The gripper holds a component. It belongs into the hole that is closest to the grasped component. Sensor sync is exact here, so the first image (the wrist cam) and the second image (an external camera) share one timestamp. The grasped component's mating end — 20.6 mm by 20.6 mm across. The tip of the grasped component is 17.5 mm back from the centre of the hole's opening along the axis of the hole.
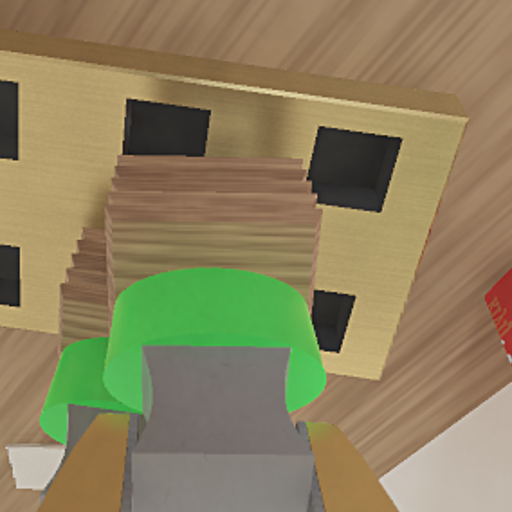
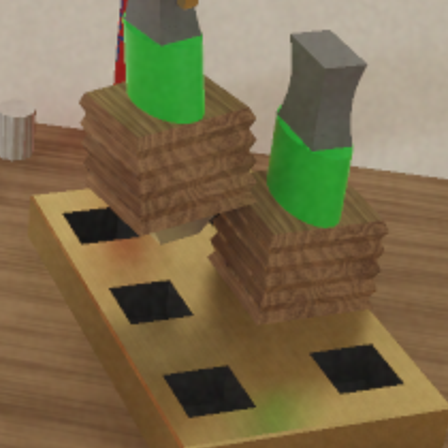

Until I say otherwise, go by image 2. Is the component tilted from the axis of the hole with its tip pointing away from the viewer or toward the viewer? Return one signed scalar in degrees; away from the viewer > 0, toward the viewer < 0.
-0.9
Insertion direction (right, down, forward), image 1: [0.08, -0.57, 0.81]
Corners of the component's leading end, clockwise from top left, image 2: (141, 226), (179, 215), (198, 233), (160, 245)
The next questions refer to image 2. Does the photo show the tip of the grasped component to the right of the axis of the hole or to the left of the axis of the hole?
Right
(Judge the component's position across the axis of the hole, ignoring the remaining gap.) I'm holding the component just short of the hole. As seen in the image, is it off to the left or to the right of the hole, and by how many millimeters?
To the right, 3.5 mm
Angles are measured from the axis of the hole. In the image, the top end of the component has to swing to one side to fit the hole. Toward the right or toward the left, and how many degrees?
Toward the right, 7.5°
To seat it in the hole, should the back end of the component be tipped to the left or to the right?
right
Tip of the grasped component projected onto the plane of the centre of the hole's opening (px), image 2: (164, 275)
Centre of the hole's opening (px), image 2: (150, 301)
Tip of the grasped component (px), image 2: (170, 230)
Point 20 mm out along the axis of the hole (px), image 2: (156, 248)
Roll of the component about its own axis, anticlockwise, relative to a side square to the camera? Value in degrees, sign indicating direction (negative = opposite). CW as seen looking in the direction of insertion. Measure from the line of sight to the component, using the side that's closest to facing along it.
26.3
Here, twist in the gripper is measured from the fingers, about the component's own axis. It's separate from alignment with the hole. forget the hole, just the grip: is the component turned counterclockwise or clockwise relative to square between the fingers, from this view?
counterclockwise
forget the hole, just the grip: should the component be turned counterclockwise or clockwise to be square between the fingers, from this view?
clockwise
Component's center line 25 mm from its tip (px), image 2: (167, 160)
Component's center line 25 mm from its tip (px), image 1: (208, 262)
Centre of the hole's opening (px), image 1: (164, 143)
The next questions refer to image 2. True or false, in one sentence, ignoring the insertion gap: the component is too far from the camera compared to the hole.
True, it is too far from the camera.
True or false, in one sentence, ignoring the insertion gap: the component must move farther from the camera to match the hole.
False, it must not move farther from the camera.
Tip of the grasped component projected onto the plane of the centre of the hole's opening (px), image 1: (210, 185)
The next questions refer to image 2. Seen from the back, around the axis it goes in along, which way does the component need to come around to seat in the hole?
Clockwise
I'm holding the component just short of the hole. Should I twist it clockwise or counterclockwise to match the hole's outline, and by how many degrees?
Clockwise, 6.0 degrees.
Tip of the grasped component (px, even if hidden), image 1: (205, 217)
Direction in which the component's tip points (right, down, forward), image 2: [0.11, 0.84, 0.54]
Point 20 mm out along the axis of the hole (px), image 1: (155, 178)
